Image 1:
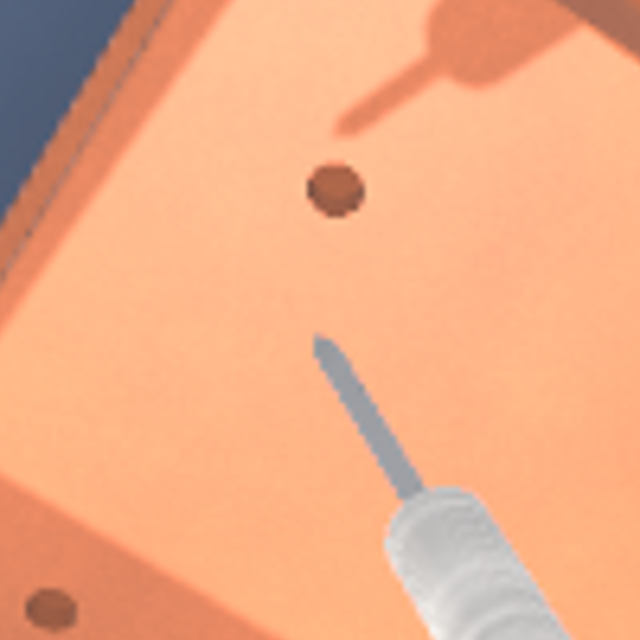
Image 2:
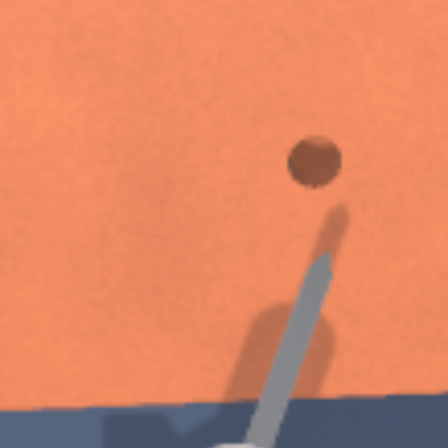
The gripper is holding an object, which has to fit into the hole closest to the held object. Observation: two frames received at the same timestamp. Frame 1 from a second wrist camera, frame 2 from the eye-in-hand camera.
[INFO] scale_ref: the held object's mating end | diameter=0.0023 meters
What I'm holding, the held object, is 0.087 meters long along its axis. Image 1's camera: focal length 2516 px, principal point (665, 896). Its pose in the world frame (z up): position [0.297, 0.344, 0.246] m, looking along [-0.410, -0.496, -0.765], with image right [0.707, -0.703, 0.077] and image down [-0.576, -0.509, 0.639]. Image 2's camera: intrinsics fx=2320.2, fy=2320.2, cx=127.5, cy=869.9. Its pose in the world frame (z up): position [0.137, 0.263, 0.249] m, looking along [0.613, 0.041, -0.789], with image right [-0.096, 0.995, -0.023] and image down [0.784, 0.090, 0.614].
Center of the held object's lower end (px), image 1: (317, 335)
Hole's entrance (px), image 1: (335, 190)
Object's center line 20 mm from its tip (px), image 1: (387, 451)
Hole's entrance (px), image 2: (314, 162)
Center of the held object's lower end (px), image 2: (327, 252)
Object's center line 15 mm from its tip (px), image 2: (291, 352)
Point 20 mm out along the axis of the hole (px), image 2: (323, 244)
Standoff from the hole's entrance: 2.55 cm
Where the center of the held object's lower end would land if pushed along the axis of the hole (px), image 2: (315, 146)
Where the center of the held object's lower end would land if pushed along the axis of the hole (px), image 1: (325, 203)
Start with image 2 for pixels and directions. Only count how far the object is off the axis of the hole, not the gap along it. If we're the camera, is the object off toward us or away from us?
toward us
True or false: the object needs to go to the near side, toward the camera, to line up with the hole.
False
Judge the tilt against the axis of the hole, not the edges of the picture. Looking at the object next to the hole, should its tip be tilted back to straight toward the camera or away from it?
Its tip should be tilted back away from the camera.
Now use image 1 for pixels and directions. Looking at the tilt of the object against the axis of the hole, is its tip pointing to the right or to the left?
Left
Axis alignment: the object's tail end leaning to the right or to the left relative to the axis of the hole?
Right
